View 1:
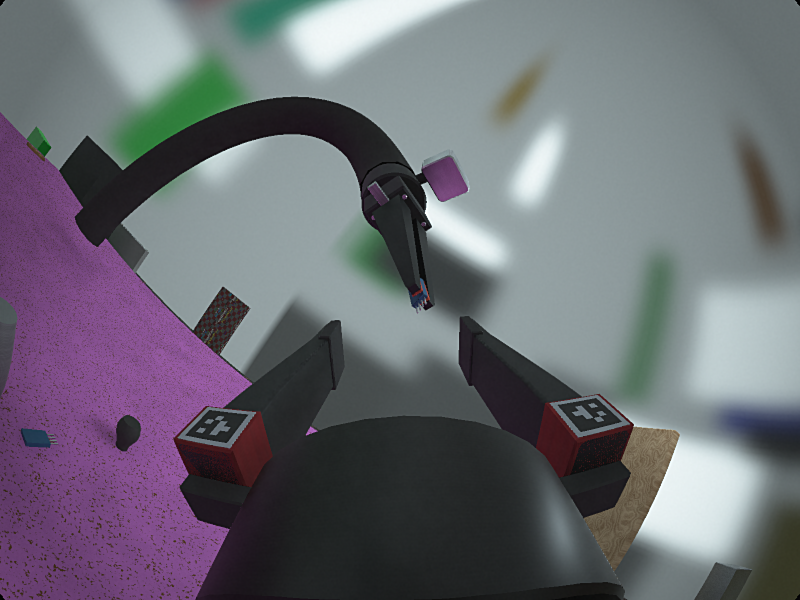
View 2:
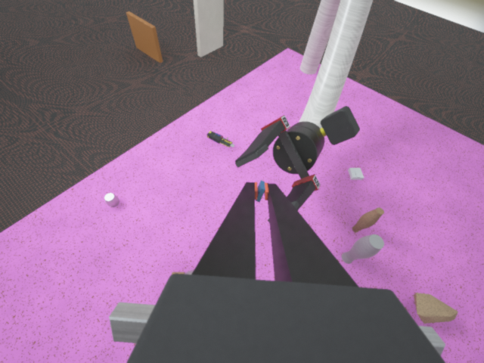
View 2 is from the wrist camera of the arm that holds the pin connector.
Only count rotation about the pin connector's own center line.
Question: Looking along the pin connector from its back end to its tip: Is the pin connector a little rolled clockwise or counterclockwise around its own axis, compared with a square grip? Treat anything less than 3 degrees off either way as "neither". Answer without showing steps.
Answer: Clockwise
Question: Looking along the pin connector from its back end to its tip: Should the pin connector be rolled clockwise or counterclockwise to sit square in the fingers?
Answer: Counterclockwise
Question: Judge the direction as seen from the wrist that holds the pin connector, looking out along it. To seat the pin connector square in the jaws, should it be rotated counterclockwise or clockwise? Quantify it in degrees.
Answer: Counterclockwise, 19 degrees
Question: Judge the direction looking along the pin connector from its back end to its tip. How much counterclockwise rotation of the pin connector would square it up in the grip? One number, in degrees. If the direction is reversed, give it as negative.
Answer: +19
